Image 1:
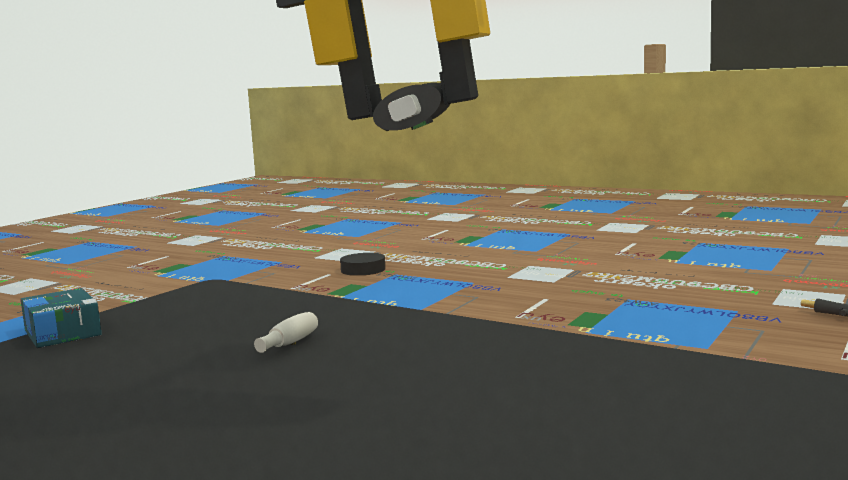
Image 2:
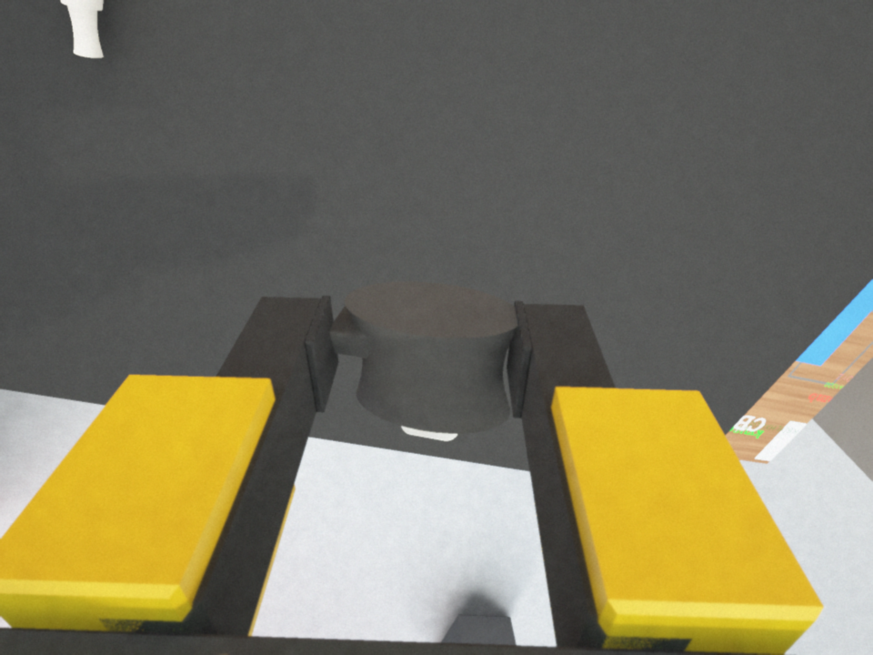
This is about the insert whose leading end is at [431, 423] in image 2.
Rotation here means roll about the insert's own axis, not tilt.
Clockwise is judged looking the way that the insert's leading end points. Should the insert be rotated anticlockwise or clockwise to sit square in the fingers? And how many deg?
12 degrees anticlockwise
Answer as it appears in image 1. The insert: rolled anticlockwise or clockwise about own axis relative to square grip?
anticlockwise
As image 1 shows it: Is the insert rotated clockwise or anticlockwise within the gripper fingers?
anticlockwise
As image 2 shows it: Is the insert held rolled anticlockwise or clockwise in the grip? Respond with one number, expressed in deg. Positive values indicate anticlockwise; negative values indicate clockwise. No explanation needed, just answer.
-12
